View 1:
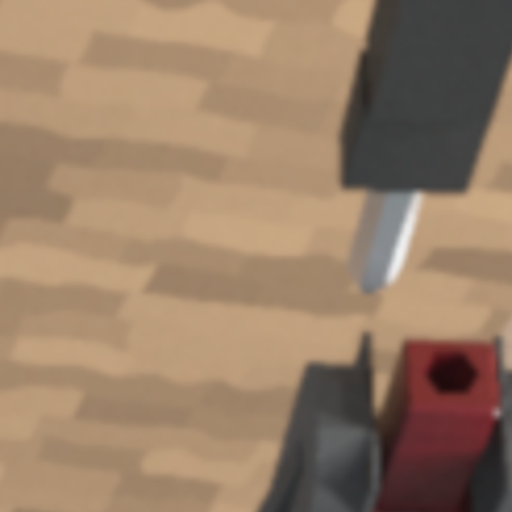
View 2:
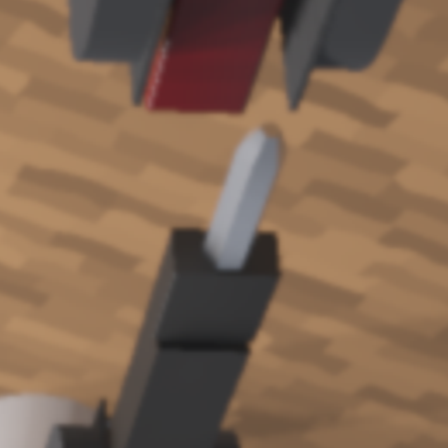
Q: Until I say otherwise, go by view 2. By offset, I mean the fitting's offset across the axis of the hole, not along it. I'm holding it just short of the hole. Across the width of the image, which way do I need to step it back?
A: To the left.
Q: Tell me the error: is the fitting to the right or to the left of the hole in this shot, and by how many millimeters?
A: To the right, 7.1 millimeters
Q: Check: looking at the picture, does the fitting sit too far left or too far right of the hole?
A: Too far right
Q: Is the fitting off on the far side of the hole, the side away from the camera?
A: Yes
